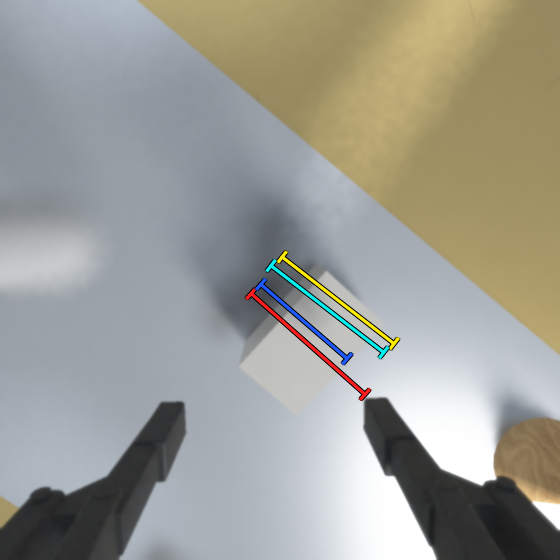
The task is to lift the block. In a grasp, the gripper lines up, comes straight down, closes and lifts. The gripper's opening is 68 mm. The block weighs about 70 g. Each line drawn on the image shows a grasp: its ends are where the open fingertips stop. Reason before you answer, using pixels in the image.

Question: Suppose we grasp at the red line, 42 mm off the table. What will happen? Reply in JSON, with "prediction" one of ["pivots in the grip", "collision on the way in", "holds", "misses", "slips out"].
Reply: Open fingertips: (251, 293) and (364, 394)
Way in: clear.
Between the pads: nothing. They close 4 mm short of it.
Answer: {"prediction": "misses"}
